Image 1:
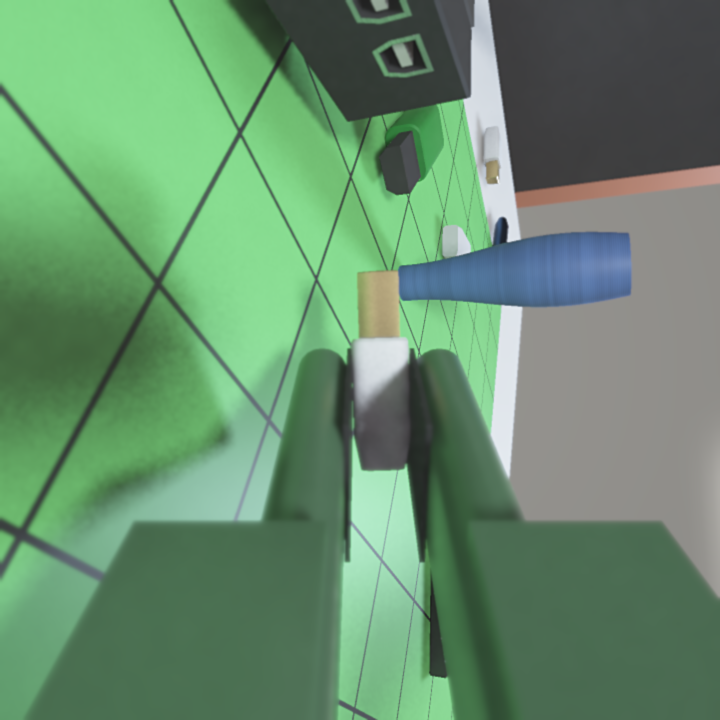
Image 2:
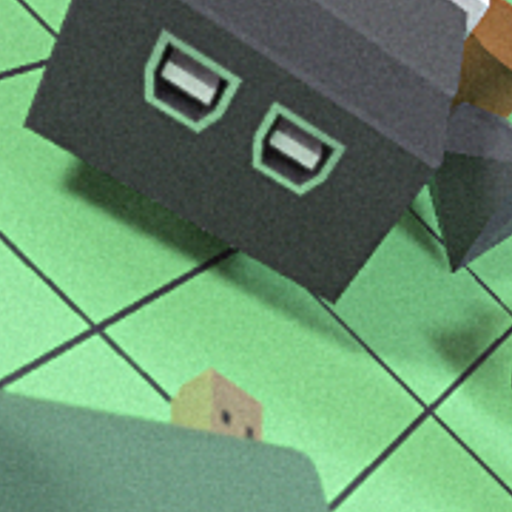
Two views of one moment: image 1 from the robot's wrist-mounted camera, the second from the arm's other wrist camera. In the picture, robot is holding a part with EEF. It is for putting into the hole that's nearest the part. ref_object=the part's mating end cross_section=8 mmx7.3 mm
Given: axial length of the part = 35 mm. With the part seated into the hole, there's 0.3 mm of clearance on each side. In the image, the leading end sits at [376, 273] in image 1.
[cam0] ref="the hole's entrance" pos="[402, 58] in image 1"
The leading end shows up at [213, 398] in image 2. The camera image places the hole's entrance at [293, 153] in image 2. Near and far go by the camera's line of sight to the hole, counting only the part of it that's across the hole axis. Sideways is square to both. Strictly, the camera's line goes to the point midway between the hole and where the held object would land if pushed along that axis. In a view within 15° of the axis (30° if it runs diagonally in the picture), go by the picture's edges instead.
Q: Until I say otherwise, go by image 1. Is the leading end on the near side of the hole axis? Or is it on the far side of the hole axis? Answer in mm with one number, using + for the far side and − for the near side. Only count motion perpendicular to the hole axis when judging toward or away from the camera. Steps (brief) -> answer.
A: Image 1: leading end at [376, 273], hole at [402, 58]
Image 2: leading end at [213, 398], hole at [293, 153]
Let g be the gap along the axis, d the offset away from image 1's camera, and s the offset to the right in image 1
s ≈ -3.3 mm
In image 1 it looks 35.1 mm out along the axis: 0.78 g + 0.62 d + 0.01 s = 35.1
In image 2 it looks -0.8 mm across the axis (right is positive): 0.84 d + 0.55 s = -0.8
Solving: g = 44.1 mm, d = 1.2 mm
=> 1.2
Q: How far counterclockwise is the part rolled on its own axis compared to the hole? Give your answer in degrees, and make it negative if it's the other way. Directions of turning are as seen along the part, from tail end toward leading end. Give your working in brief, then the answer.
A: Across its leading end, its midline runs from [356, 274] to [396, 272]
Matched to the hole, that would run from [358, 275] to [395, 272]
So it's rolled about 22° clockwise
=> -22
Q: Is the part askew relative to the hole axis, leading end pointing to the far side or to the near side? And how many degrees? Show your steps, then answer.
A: If it were straight, the part would be seen about 70° from end-on
It's seen about 82° from end-on
Its tail end leans 82 - 70 = 12° to the far side, so its leading end points to the near side
=> Near side, 12°
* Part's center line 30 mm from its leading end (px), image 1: [381, 436]
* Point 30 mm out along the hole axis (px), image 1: [397, 200]
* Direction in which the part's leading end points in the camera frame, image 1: [-0.03, -1.00, -0.01]
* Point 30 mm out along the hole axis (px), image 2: [250, 297]
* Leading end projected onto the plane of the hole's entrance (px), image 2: [281, 172]
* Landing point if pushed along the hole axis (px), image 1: [385, 62]
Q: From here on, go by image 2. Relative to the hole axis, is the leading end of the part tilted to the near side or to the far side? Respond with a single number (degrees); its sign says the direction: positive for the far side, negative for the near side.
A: -4
